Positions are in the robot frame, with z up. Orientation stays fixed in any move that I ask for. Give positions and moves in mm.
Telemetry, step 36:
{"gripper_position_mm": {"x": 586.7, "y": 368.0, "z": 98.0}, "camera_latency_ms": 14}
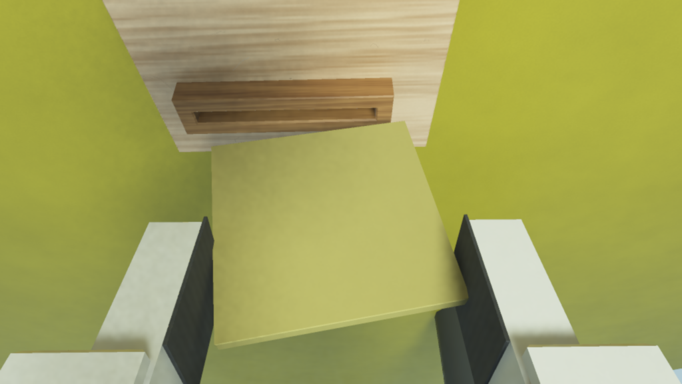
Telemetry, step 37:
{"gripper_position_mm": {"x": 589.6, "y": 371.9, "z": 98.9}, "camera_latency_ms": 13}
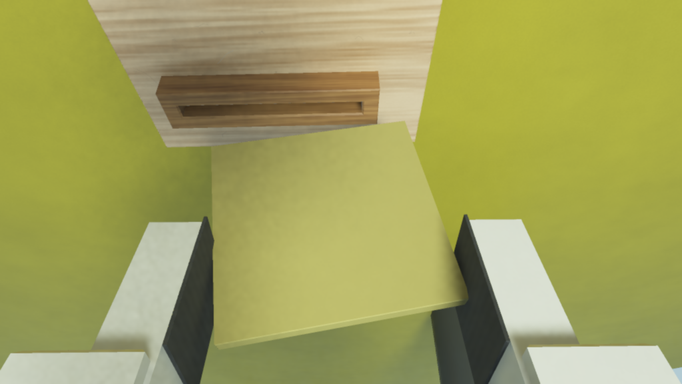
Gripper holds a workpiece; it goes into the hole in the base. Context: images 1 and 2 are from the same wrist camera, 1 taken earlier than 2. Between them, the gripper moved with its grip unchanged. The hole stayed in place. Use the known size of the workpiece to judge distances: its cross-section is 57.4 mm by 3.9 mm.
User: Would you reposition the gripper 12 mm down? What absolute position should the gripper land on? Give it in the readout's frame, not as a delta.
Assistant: {"x": 589.6, "y": 371.9, "z": 86.9}
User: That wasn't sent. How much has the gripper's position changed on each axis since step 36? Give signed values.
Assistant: {"x": 2.9, "y": 3.9, "z": 0.9}
